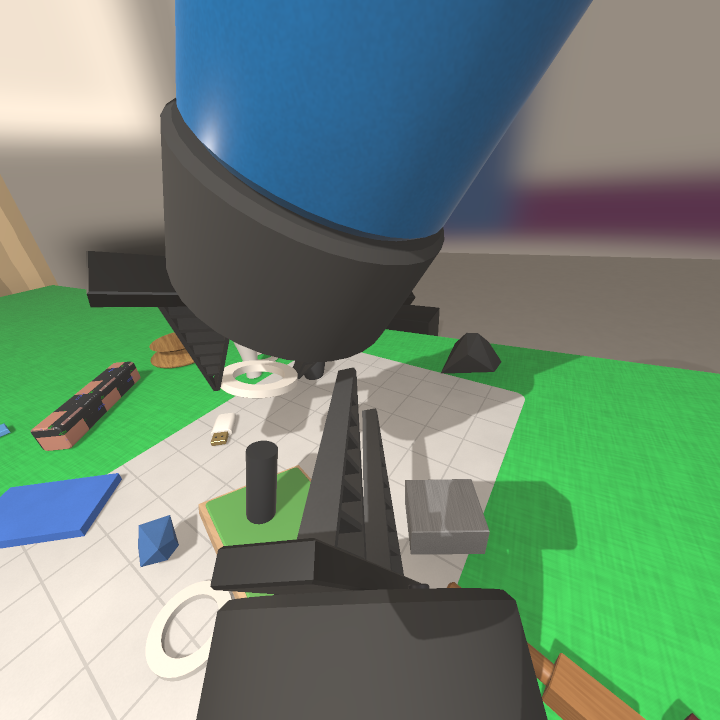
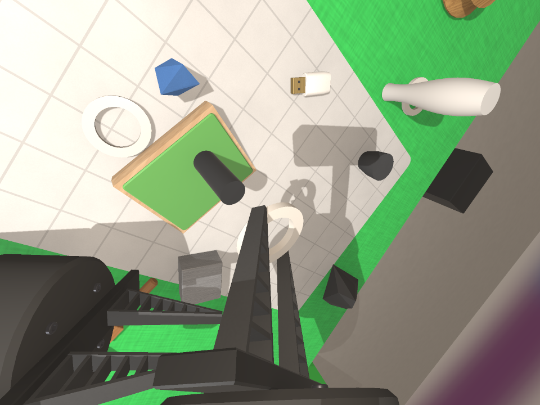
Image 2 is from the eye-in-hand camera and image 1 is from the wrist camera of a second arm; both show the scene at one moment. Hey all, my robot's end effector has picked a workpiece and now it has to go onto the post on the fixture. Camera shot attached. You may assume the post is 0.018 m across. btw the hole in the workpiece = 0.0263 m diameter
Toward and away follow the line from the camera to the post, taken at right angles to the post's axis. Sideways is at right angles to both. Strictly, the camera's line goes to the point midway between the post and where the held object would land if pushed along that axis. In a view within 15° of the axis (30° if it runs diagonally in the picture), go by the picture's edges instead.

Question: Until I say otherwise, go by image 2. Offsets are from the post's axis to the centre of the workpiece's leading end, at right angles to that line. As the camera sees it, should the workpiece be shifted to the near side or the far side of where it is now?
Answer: the far side
